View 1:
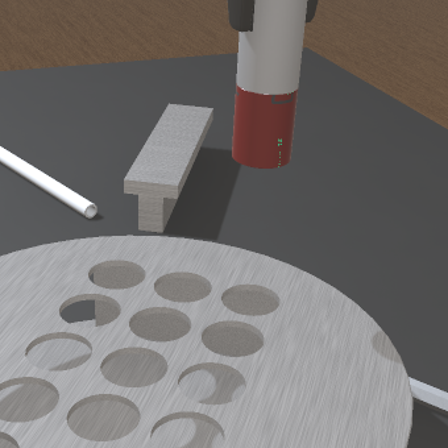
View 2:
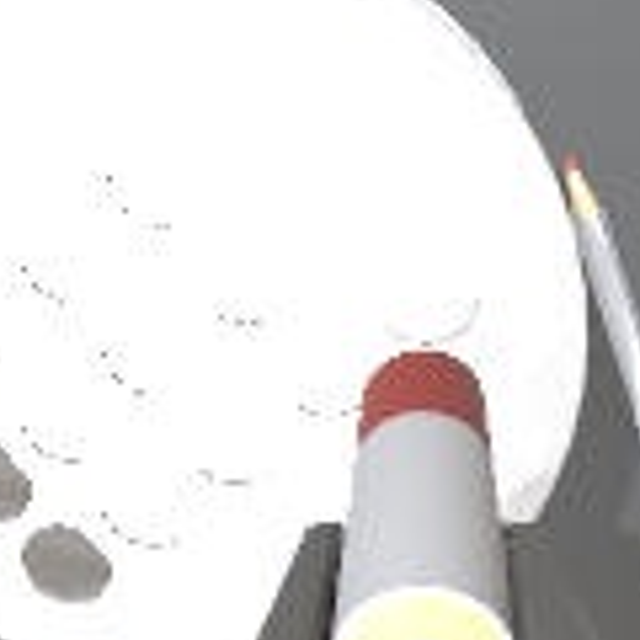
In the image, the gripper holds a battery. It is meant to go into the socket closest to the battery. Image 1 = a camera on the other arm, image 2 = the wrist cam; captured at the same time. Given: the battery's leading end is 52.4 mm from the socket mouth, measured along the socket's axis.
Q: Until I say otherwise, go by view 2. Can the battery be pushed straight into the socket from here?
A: Yes. It's lined up and straight, so push it straight in.
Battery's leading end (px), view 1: (261, 157)
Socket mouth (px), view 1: (250, 299)
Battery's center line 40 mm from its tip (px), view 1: (272, 24)
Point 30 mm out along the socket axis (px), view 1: (257, 221)
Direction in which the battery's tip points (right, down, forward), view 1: [-0.06, 0.83, 0.56]
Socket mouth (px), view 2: (426, 295)
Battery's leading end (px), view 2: (423, 406)
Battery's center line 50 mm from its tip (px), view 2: (423, 587)
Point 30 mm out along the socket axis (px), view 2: (427, 351)
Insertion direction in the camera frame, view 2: [0.00, -0.25, 0.97]
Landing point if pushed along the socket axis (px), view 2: (423, 295)
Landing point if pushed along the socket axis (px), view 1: (249, 300)
